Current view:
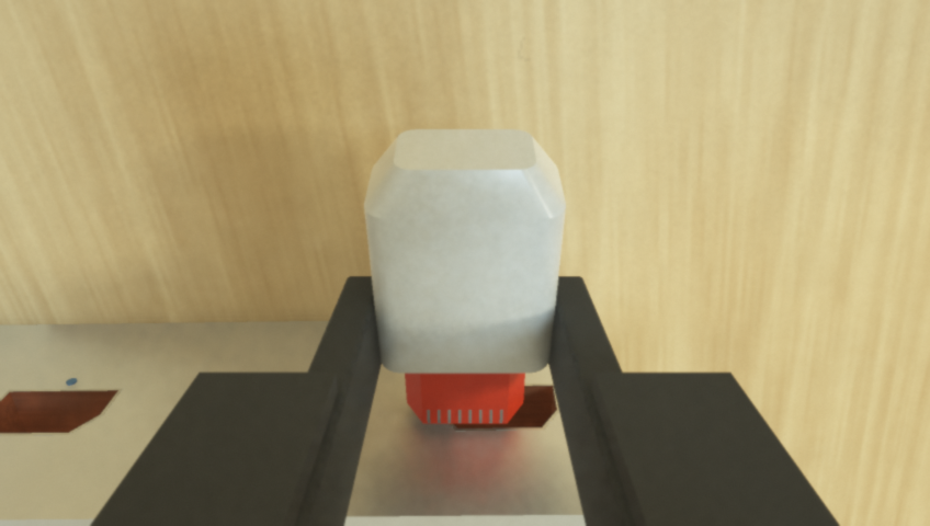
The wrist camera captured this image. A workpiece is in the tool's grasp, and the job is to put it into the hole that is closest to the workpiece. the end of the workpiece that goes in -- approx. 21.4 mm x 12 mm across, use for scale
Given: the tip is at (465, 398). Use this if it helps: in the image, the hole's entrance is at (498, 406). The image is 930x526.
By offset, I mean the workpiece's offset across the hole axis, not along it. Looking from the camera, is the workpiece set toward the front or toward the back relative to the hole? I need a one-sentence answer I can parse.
It is set toward the front.
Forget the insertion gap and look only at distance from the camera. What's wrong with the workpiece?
Too close to the camera.
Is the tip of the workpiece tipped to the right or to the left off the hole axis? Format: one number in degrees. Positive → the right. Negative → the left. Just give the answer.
-1.2
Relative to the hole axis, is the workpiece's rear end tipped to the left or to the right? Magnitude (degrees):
1.2 degrees right
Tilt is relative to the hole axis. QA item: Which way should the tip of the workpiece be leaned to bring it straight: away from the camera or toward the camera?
The tip should be leaned 10.3° toward the camera.
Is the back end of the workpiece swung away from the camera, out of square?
No
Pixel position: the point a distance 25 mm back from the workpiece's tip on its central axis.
(465, 295)
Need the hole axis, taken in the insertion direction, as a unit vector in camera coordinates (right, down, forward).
[0.02, 0.89, 0.45]
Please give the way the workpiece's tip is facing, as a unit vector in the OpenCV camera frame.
[0.00, 0.80, 0.60]
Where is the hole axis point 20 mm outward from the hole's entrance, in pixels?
(498, 315)
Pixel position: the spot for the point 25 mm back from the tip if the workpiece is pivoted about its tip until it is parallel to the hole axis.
(462, 280)
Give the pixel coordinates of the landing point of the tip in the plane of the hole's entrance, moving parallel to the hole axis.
(465, 409)
